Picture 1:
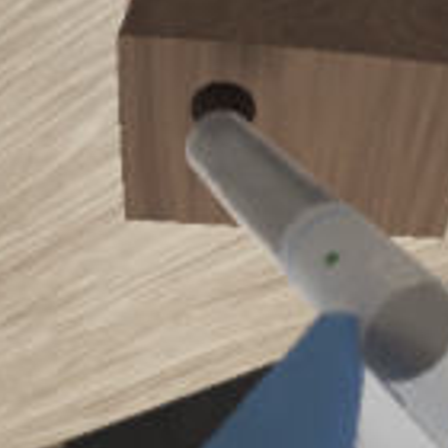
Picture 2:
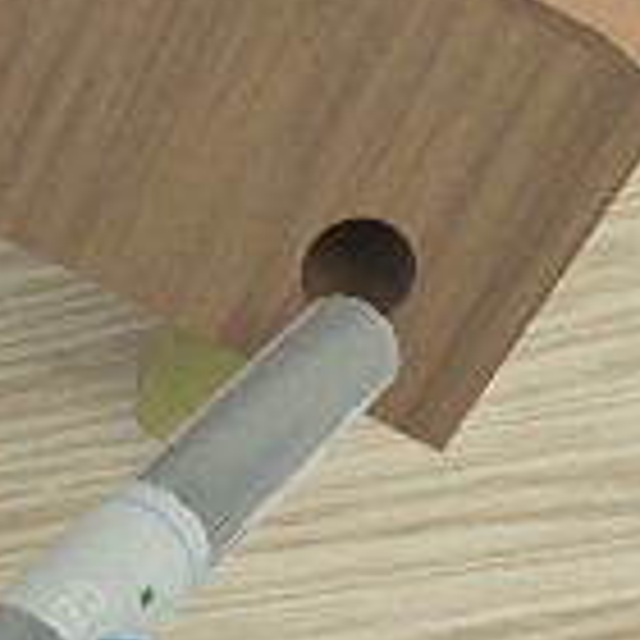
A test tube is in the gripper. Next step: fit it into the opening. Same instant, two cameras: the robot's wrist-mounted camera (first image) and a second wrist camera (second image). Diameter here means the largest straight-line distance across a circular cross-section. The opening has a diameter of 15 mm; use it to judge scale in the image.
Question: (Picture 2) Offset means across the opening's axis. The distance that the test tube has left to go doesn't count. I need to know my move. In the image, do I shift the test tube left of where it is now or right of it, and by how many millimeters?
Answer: Right of it, 2.7 mm
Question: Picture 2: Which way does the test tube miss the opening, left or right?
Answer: left
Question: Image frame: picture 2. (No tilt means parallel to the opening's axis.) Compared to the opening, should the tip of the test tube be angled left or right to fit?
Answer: Left.
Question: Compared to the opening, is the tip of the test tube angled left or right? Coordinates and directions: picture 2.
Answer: Right.
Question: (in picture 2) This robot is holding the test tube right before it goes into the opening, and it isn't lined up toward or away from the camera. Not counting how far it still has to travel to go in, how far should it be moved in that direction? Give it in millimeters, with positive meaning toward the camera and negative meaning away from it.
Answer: +3.2 mm
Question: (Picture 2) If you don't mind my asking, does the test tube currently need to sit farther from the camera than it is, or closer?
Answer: closer
